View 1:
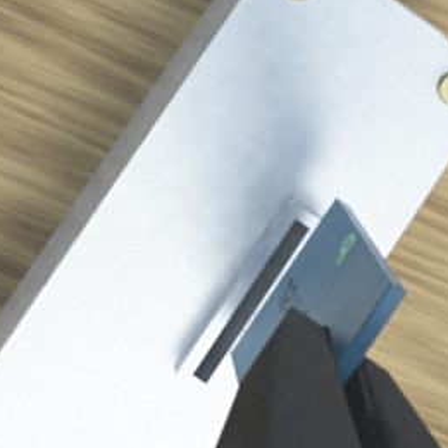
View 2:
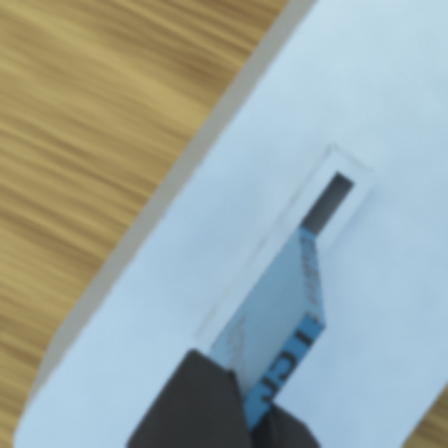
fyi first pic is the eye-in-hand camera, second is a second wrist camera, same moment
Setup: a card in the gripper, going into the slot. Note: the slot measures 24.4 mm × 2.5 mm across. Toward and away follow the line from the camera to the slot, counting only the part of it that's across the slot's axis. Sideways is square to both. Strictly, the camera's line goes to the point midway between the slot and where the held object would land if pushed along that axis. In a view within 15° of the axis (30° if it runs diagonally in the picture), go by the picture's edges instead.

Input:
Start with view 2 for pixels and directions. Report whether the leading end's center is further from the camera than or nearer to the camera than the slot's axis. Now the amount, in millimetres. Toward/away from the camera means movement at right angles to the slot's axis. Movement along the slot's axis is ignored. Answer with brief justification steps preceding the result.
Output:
View 2: leading end at [242, 320], slot at [282, 266]
View 1: leading end at [289, 278], slot at [251, 301]
Let g be the gap along the axis, d the offset away from view 2's camera, and s the offset to the right in view 2
s ≈ -4.4 mm
In view 2 it looks 5.5 mm out along the axis: 0.3 g + 0.95 d + 0.04 s = 5.5
In view 1 it looks -1.0 mm out along the axis: 0.32 g - 0.9 d - 0.31 s = -1.0
Solving: g = 5.0 mm, d = 4.4 mm
Final answer: 4.4 mm further

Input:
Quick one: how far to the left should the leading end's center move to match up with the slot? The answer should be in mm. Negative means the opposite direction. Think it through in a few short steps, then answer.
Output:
Leading end at [242, 320], slot at [282, 266]
Gap along the axis ≈ 5.2 mm
Pushed straight in, it lands at [243, 304]
Its miss has a component of 39.7 px to the left
Scale that way ≈ 9.13 px/mm
Offset = 39.7 / 9.13 = 4.3 mm
Final answer: -4.3

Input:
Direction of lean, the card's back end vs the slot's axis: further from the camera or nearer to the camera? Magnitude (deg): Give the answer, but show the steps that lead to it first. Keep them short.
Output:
If it were straight, the card would be seen about 19° from end-on
It's seen about 17° from end-on
Its back end leans 19 - 17 = 2° nearer to the camera, so its leading end points further from the camera
Final answer: 2 deg nearer

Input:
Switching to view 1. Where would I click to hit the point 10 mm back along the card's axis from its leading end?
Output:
[301, 307]

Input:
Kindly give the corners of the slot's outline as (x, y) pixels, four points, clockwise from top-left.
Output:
[295, 218], [311, 228], [206, 385], [190, 375]

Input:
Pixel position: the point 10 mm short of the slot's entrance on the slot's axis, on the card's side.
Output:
[260, 326]

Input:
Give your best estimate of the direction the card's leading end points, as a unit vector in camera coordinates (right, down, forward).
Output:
[-0.10, -0.04, 0.99]

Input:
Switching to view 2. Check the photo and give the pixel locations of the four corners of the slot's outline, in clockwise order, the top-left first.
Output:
[337, 170], [355, 183], [228, 360], [210, 347]

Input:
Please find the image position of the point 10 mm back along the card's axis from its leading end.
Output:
[240, 350]

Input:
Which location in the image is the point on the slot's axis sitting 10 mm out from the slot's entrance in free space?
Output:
[284, 296]

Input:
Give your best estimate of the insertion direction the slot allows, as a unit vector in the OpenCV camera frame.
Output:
[0.09, -0.04, 0.99]

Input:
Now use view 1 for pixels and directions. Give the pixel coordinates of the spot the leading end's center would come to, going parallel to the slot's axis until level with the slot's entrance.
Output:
[284, 267]

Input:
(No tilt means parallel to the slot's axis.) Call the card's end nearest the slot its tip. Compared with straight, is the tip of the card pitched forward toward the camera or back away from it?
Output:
The tip is pitched forward toward the camera.

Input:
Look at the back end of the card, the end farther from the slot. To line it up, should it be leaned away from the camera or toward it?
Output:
Toward it
